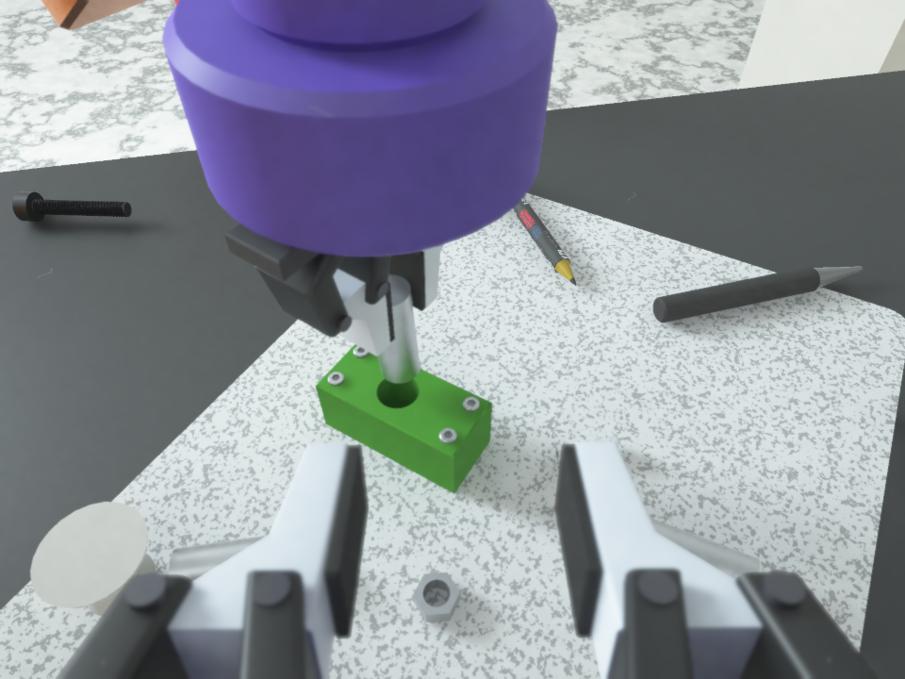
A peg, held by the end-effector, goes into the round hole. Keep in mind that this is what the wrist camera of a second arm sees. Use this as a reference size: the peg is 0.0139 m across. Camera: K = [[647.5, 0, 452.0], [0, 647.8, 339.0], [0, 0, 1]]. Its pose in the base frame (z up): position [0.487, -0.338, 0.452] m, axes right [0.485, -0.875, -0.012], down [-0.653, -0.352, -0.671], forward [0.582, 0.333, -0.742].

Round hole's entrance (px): (397, 391)
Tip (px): (400, 367)
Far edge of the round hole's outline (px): (396, 374)
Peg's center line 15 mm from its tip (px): (396, 340)
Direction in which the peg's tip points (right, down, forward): [0.04, 0.64, 0.77]
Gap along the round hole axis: 10 mm
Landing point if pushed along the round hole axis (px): (402, 385)
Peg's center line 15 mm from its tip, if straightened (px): (397, 338)
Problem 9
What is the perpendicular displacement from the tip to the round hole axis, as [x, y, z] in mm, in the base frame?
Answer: [-3.1, -0.1, 0.0]
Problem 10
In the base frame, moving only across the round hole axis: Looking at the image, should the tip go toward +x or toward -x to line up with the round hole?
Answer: -x
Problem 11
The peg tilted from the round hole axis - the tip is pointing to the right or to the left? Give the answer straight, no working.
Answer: Right
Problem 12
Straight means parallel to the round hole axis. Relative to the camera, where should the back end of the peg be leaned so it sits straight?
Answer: Away from the camera
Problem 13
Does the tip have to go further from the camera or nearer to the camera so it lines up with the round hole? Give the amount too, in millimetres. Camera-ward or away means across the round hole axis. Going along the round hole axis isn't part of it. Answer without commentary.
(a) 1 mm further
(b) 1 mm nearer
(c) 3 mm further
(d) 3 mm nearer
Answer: d
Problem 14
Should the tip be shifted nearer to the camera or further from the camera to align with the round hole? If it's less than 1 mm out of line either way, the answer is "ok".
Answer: Nearer
